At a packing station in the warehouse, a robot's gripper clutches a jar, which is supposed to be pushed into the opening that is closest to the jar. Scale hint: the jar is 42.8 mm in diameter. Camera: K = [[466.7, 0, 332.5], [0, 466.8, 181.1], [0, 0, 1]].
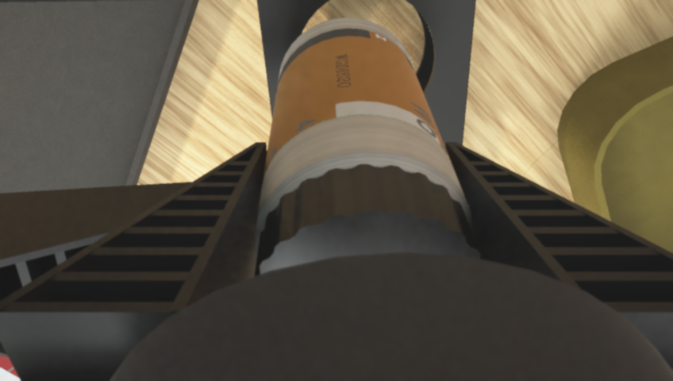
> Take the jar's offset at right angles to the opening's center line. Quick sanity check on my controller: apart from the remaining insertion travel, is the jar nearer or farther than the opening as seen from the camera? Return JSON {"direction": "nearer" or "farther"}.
{"direction": "farther"}
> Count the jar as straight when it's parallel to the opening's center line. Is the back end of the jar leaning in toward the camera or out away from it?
away
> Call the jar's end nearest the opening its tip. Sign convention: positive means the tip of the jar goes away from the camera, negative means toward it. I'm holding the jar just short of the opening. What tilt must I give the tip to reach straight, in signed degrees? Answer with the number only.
7
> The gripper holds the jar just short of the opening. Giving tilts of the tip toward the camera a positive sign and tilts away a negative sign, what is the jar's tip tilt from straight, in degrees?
+7°
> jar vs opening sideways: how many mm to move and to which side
7 mm, right
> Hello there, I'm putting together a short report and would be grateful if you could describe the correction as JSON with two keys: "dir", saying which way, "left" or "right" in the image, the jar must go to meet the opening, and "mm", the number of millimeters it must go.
{"dir": "right", "mm": 7}
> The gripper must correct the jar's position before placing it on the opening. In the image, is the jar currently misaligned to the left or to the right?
To the left
